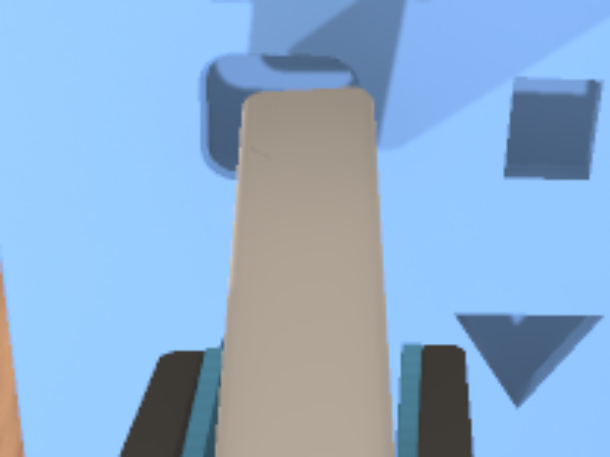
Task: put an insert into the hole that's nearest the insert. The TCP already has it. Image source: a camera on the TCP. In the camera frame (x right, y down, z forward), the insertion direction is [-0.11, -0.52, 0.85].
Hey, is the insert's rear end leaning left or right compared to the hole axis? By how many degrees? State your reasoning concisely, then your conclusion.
Tip at (311, 140)
50 mm back along its center line: (309, 399)
If it were straight, that would be at (281, 399)
The difference has a component of 28.1 px right
At about 9.11 px/mm, that's 28.1 / 9.11 = 3.1 mm
Its rear end leans asin(3.1 / 50) = 4° that way, so its tip points left
=> 4° right

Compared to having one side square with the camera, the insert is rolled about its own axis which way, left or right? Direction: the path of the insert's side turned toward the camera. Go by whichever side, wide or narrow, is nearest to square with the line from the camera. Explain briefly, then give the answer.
Across its tip, its midline runs from (250, 143) to (371, 136)
Square to the camera, that would run from (249, 140) to (371, 139)
So it's rolled about 4° left
=> left
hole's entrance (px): (279, 119)
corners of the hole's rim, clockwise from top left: (204, 55), (354, 62), (350, 179), (207, 174)
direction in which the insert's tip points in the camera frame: [-0.17, -0.52, 0.84]
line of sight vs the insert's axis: 35°
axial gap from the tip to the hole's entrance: 4.4 mm
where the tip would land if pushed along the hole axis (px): (313, 122)
